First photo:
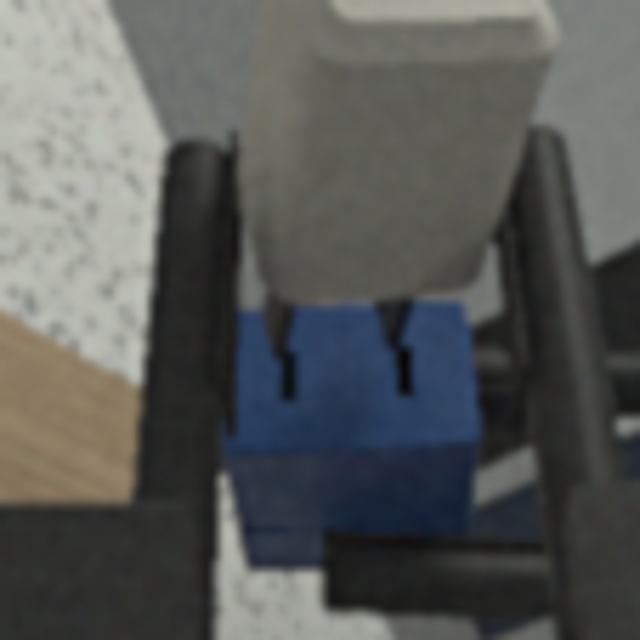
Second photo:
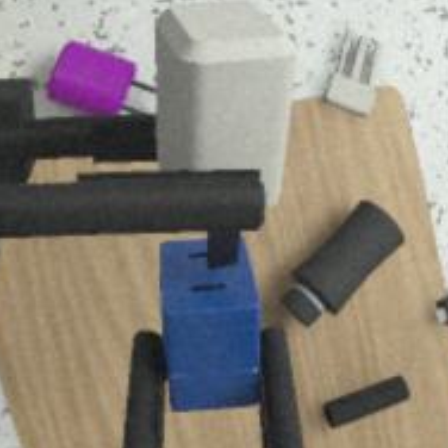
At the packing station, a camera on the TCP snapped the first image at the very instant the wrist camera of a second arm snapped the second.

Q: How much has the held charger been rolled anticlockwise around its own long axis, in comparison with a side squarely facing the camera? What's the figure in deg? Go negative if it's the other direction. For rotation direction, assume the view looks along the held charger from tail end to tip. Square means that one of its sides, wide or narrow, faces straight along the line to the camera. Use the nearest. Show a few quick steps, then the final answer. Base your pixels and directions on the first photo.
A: Across its tip, its midline runs from (266, 340) to (392, 329)
Square to the camera, that would run from (266, 319) to (394, 350)
So it's rolled about 23° anticlockwise
Final answer: 23
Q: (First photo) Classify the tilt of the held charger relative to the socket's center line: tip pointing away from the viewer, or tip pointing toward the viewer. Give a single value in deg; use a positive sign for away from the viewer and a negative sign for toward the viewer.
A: -2
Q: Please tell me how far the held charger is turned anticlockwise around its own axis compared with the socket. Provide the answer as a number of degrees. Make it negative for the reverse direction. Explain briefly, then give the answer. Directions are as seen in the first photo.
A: Across its tip, its midline runs from (266, 340) to (392, 329)
Matched to the socket, that would run from (265, 329) to (394, 339)
So it's rolled about 12° anticlockwise
Final answer: 12
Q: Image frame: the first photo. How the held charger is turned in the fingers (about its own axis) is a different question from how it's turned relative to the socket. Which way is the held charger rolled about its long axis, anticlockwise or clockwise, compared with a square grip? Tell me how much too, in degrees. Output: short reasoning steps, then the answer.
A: Across its tip, its midline runs from (266, 340) to (392, 329)
Square in the fingers, that would run from (265, 329) to (394, 340)
So it's rolled about 12° anticlockwise
Final answer: 12 deg anticlockwise
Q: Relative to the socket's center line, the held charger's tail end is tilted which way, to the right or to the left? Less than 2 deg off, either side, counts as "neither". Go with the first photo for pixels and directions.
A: right
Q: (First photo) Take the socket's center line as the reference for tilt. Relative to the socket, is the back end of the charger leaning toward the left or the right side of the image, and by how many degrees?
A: Toward the right side, 11 degrees
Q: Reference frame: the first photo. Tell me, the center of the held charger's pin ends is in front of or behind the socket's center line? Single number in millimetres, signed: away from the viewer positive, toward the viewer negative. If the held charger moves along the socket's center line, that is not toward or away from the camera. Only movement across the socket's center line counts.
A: 1.7
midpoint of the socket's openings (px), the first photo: (346, 373)
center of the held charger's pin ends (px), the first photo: (330, 334)
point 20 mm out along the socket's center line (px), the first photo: (339, 260)
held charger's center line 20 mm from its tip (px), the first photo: (360, 209)
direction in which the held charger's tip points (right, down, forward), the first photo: [-0.18, 0.76, 0.62]
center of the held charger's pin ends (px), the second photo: (212, 246)
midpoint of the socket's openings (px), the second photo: (206, 270)
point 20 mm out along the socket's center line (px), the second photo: (203, 186)
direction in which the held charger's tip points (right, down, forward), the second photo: [-0.03, 0.70, 0.71]
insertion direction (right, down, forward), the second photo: [0.03, 0.82, 0.57]
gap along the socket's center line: 5.1 mm
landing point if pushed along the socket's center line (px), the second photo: (213, 266)
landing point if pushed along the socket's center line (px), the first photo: (332, 361)
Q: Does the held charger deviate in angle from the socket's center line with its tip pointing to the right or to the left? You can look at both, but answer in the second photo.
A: left
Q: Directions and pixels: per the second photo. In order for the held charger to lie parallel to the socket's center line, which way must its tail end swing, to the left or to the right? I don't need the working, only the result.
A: left
